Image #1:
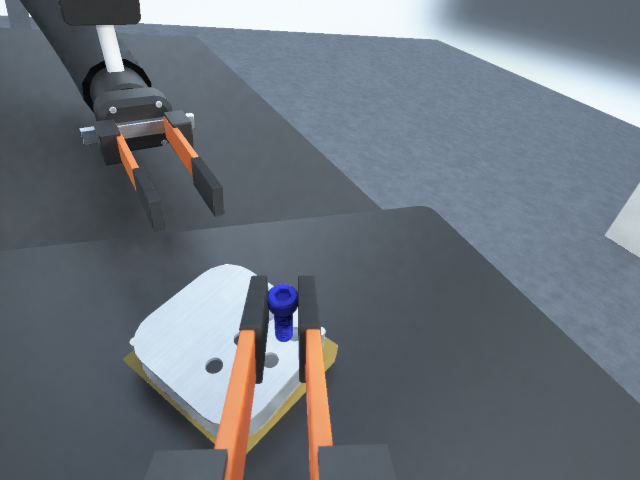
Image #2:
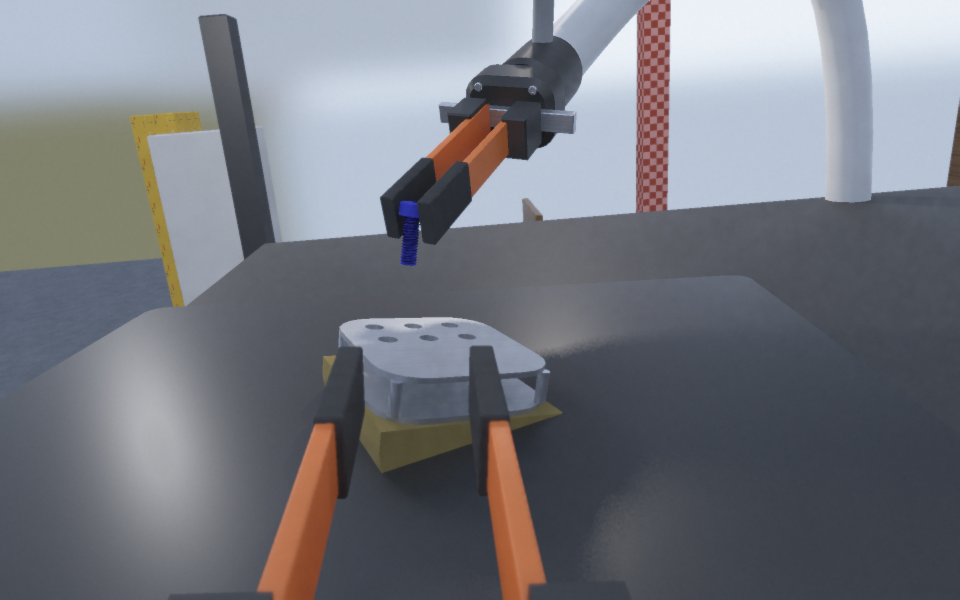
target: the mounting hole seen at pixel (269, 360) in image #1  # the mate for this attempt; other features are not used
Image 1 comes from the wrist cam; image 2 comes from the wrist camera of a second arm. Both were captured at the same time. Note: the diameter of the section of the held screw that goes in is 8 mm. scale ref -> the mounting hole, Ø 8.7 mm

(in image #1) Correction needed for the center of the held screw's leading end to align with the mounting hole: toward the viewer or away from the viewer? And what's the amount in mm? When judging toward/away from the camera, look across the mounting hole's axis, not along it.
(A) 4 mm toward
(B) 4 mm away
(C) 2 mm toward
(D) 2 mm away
B

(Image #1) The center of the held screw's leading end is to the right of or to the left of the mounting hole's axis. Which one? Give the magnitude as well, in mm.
7 mm right

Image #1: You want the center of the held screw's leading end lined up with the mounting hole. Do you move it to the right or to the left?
Left

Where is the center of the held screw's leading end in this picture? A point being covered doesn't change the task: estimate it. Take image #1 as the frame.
(284, 334)

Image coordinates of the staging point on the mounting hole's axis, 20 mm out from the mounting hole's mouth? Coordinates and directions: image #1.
(268, 337)

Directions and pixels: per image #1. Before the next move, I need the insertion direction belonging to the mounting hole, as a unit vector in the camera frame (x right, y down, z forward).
[-0.04, 0.70, 0.71]

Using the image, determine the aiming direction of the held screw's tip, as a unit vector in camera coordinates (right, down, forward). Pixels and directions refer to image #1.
[-0.04, 0.70, 0.71]

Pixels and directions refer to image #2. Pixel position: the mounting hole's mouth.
(413, 326)

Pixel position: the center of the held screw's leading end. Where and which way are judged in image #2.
(408, 264)

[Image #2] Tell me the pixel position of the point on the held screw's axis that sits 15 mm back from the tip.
(411, 232)

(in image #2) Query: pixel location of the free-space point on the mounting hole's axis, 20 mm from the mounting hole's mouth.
(416, 284)

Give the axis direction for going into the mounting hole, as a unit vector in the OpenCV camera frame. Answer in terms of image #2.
[-0.11, 0.97, 0.21]

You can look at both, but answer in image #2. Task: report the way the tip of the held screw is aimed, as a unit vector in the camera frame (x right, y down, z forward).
[-0.11, 0.97, 0.21]

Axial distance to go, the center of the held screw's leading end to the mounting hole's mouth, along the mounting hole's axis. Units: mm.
28 mm

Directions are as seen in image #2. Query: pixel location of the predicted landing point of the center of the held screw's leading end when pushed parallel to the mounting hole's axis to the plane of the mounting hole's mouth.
(403, 321)

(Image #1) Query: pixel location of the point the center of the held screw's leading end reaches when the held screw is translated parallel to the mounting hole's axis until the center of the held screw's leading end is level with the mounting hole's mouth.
(284, 366)
